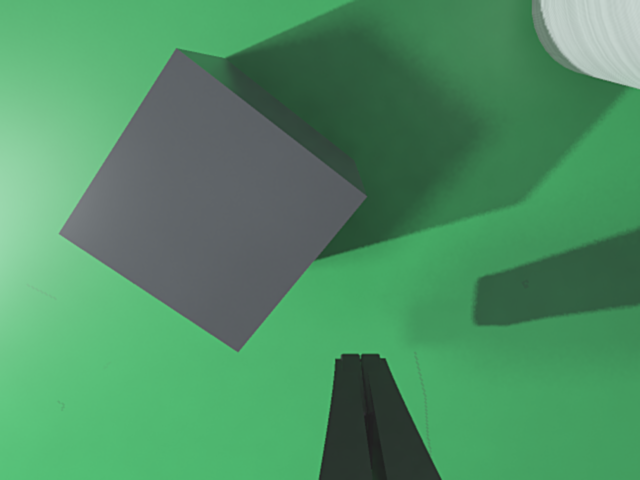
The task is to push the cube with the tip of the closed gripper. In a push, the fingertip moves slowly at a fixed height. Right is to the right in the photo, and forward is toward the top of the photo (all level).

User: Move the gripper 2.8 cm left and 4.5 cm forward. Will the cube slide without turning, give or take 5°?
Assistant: Yes

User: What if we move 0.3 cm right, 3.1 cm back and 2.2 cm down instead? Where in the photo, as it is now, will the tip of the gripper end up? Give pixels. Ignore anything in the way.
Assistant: (362, 415)

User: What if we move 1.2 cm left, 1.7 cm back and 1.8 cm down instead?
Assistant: (323, 389)

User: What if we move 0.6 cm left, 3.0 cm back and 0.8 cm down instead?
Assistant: (339, 438)

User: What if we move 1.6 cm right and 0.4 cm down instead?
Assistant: (408, 372)
